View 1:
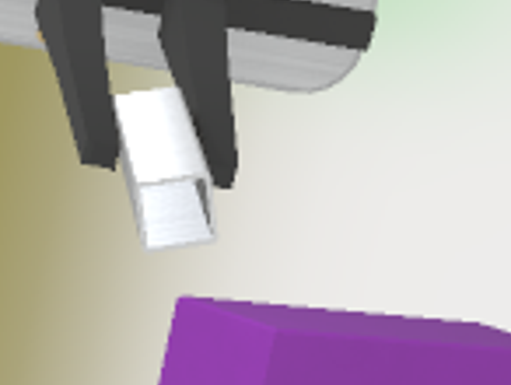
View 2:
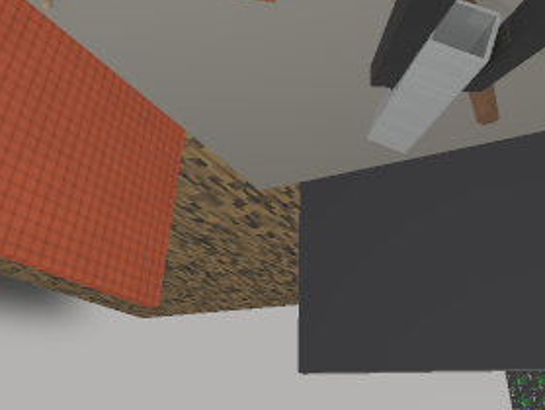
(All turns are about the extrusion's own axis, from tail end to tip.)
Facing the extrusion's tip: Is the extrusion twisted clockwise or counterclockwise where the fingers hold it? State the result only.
counterclockwise
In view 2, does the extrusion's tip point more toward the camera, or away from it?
away
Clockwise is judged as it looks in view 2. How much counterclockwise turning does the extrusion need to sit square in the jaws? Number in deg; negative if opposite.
20
